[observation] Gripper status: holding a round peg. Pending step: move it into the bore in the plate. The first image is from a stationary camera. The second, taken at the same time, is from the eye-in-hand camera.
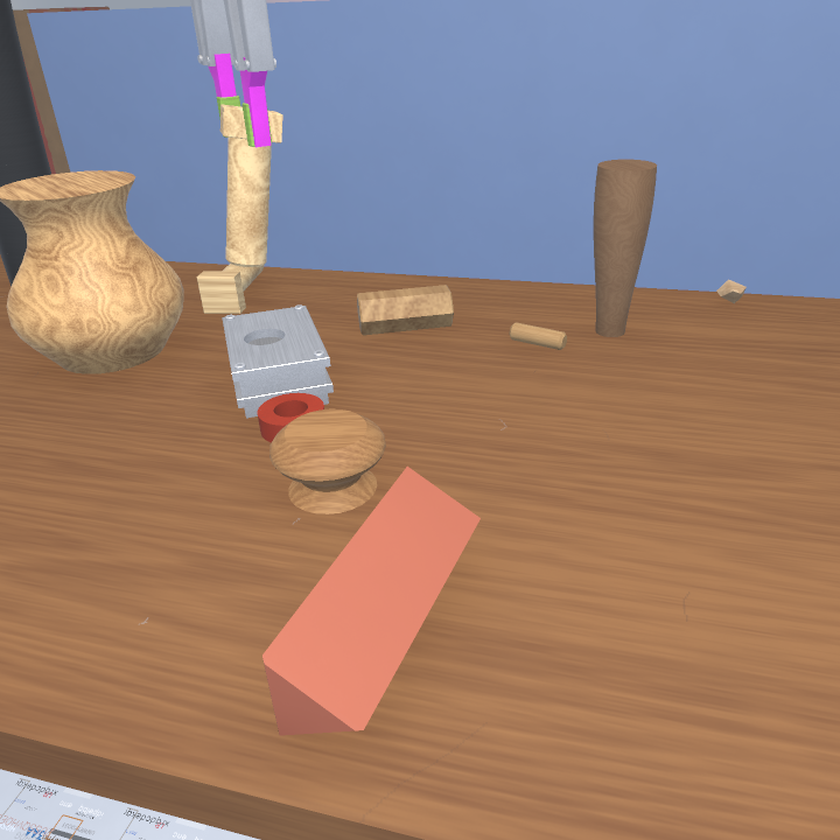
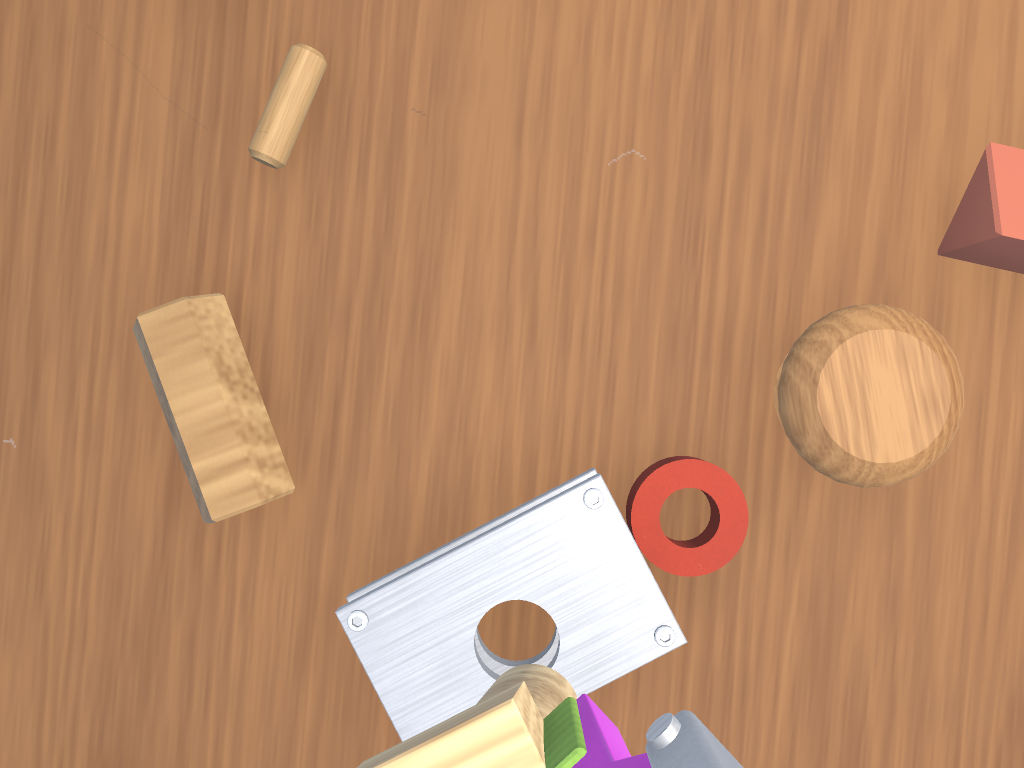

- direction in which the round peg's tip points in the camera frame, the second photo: [0.14, 0.14, 0.98]
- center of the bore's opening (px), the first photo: (264, 336)
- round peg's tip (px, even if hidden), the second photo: (533, 712)
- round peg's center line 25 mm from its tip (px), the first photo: (247, 222)
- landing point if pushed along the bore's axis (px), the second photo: (529, 650)
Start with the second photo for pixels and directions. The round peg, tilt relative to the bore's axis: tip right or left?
right
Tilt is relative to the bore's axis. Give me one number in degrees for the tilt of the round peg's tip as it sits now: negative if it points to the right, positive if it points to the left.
-8°
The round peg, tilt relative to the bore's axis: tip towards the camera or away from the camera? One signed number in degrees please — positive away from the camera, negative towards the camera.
9
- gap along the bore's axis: 51 mm
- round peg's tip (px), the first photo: (246, 263)
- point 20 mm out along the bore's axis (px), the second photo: (517, 663)
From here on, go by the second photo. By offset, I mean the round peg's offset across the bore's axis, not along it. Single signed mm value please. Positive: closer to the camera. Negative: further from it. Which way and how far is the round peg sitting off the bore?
-3
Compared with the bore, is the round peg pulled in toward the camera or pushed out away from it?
Pushed out
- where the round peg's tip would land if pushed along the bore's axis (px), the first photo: (258, 338)
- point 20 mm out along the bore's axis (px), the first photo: (259, 308)
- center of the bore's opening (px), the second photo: (516, 642)
